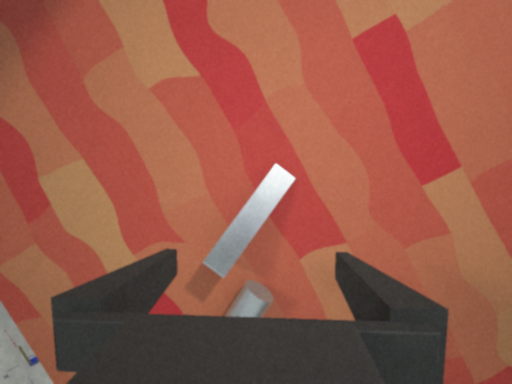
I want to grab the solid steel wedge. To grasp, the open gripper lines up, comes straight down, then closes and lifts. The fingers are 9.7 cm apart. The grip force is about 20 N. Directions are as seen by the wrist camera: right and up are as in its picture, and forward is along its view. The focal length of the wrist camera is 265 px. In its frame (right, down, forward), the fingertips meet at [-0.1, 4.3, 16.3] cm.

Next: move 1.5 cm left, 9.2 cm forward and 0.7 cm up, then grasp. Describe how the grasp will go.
It's held firmly, and lifts cleanly.

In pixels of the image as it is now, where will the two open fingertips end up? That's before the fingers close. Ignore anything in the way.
[189, 229] and [289, 230]

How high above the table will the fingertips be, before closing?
0.7 cm

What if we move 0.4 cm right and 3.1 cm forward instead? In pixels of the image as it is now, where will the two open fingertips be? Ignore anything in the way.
[194, 250] and [327, 252]

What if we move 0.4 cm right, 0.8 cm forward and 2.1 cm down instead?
[187, 290] and [337, 294]

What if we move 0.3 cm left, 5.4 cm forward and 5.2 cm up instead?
[193, 181] and [311, 181]

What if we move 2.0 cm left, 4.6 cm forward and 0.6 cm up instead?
[168, 238] and [291, 240]

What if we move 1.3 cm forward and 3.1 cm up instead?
[183, 209] and [329, 210]

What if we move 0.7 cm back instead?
[173, 264] and [338, 267]

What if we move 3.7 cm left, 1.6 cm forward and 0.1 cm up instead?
[130, 253] and [271, 256]

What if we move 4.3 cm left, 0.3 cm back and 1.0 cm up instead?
[105, 246] and [263, 248]
